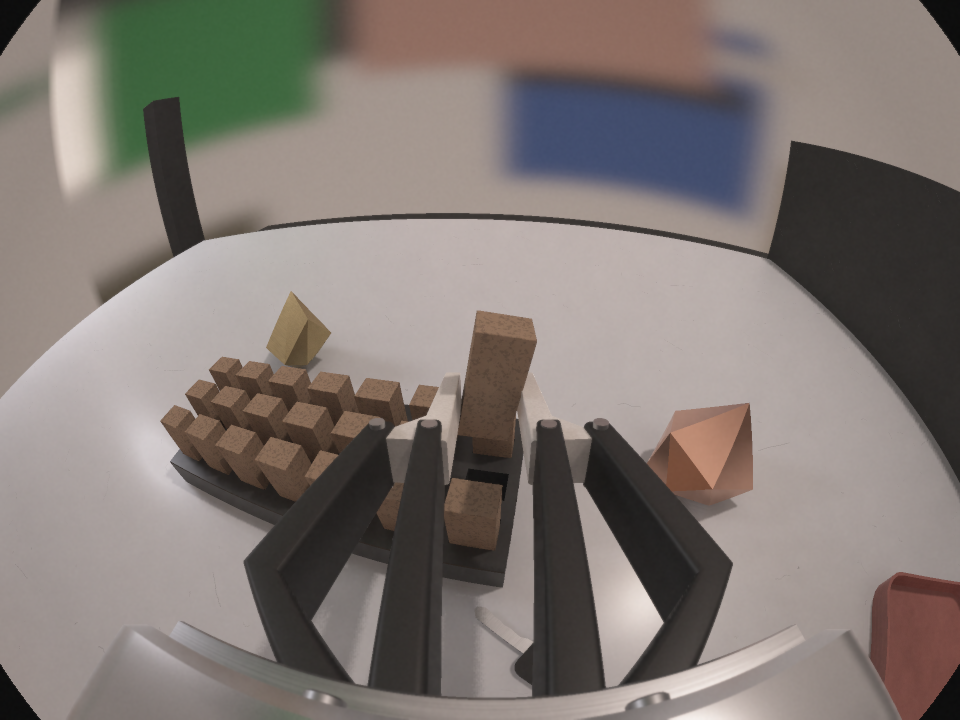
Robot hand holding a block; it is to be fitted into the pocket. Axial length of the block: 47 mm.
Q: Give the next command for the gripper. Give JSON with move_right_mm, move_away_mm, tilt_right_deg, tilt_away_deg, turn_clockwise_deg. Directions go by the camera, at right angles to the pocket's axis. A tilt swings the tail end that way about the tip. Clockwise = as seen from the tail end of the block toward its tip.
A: {"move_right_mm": 0.9, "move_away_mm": -3.4, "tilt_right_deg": -10, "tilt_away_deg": -2, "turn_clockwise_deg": 10}

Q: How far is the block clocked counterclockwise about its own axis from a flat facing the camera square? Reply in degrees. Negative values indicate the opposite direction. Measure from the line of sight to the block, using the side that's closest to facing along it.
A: 8.6

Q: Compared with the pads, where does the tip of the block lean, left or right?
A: Left

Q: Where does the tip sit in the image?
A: [482, 424]

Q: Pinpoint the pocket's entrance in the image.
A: [485, 484]

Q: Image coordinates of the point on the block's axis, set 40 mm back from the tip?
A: [501, 342]

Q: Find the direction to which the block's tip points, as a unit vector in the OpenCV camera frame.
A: [-0.16, 0.81, 0.56]

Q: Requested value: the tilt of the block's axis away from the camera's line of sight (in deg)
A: 45.6 deg

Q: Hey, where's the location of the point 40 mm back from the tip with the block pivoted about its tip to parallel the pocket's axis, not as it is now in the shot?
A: [481, 343]

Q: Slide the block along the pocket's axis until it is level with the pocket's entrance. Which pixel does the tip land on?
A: [483, 478]

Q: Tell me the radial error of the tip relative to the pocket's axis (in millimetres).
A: 3.6 mm
